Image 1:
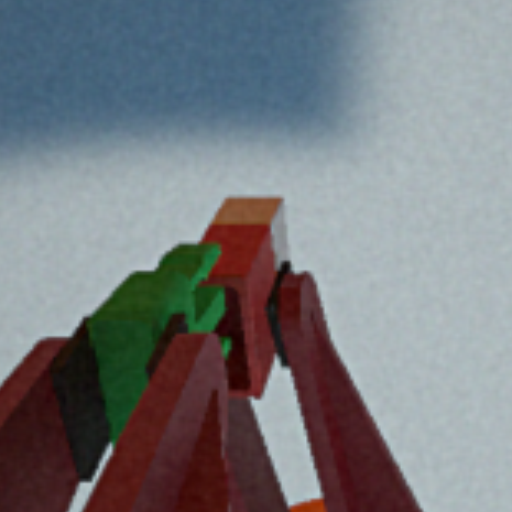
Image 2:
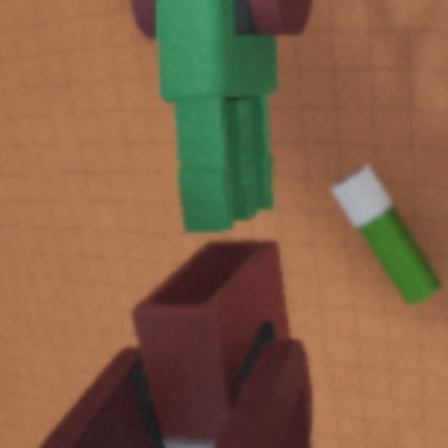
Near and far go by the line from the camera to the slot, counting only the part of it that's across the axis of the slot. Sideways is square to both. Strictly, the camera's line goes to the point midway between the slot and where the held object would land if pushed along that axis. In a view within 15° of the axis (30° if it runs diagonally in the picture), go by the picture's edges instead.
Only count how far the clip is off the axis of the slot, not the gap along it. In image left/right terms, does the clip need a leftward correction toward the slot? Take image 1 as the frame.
No
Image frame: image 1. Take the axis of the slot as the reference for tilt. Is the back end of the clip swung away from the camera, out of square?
No
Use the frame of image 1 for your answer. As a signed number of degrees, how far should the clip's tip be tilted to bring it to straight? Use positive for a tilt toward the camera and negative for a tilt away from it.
+7°
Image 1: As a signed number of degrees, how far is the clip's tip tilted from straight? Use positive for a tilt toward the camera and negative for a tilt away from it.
-7°
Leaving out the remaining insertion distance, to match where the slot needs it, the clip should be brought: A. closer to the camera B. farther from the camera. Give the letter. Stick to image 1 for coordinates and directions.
B
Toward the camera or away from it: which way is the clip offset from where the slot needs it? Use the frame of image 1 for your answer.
Toward
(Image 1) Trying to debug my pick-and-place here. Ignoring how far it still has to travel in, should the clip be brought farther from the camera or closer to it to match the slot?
Farther
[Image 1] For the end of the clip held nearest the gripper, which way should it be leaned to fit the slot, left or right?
right
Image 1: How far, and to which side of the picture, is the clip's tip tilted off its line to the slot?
4° to the right
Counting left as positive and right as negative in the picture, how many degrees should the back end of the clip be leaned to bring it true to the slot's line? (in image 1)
-4°
